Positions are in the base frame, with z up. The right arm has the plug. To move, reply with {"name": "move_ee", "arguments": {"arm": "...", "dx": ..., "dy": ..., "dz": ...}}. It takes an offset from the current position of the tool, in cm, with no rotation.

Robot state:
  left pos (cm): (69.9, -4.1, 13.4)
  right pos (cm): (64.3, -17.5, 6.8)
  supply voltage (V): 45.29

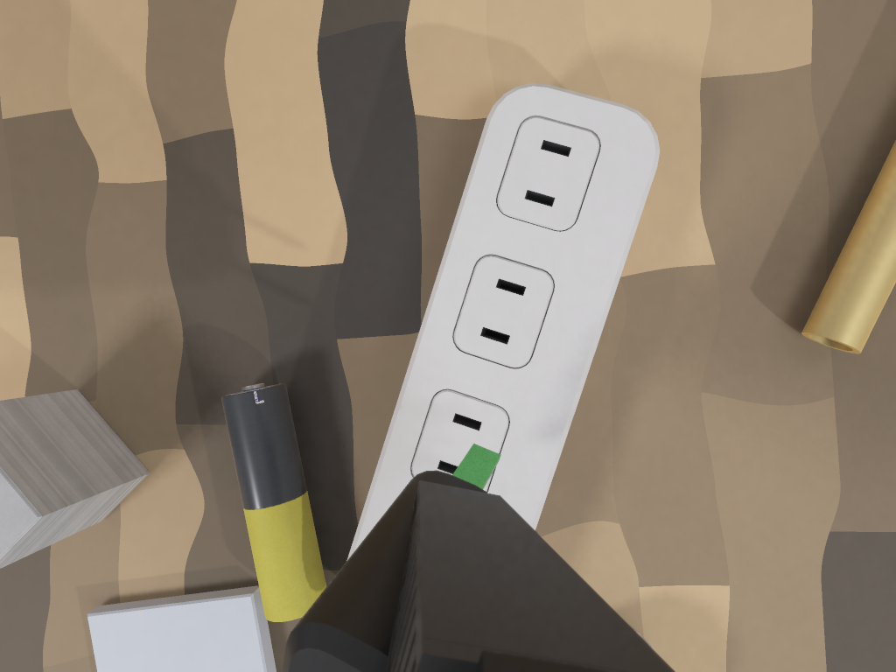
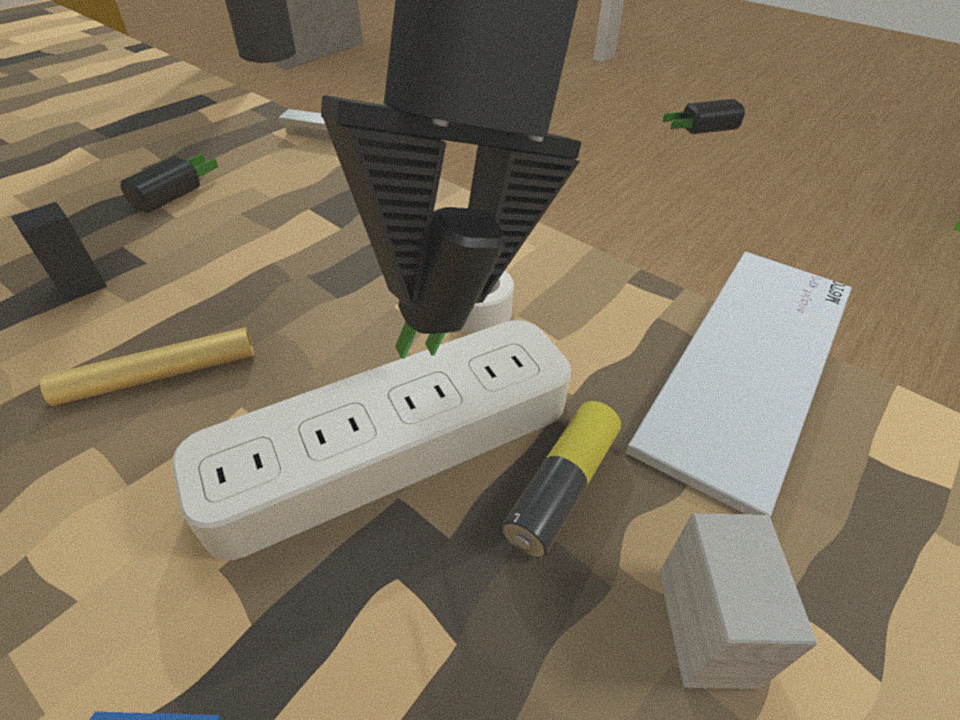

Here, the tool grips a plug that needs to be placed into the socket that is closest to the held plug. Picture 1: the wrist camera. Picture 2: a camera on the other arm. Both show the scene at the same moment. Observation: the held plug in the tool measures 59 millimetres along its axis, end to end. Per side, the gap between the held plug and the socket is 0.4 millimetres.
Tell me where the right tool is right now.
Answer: (64.3, -17.5, 6.8)

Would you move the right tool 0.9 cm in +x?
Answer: {"name": "move_ee", "arguments": {"arm": "right", "dx": 0.9, "dy": 0.0, "dz": 0.0}}
